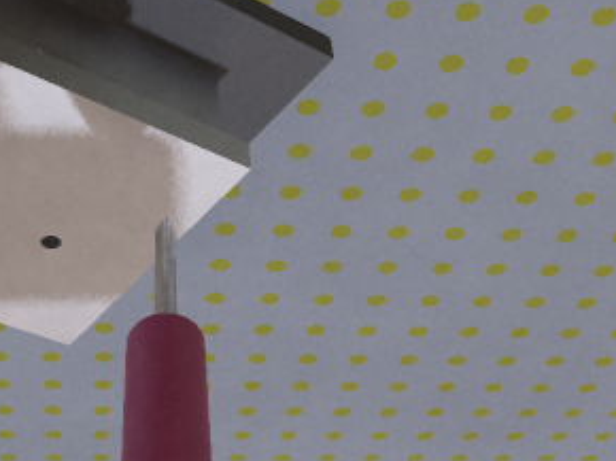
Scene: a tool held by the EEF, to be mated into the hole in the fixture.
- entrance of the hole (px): (51, 242)
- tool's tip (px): (164, 218)
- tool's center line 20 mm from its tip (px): (165, 298)
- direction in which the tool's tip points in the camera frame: [-0.04, -0.46, 0.89]
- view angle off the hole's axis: 51.9°
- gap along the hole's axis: 7 mm
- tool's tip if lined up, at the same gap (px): (48, 282)
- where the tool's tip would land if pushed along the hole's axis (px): (164, 178)
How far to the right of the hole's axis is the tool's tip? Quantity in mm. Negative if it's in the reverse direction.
16
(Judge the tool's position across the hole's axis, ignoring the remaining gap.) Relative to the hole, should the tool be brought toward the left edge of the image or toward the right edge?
It should be brought toward the left edge.
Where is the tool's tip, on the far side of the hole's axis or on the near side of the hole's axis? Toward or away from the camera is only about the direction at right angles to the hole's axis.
near side
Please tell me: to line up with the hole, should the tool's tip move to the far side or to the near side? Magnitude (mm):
15 mm to the far side
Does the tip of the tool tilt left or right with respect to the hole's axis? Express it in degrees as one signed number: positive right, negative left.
1.7
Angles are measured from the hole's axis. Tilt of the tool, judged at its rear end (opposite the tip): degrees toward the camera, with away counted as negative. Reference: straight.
20.9°
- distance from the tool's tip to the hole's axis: 22 mm
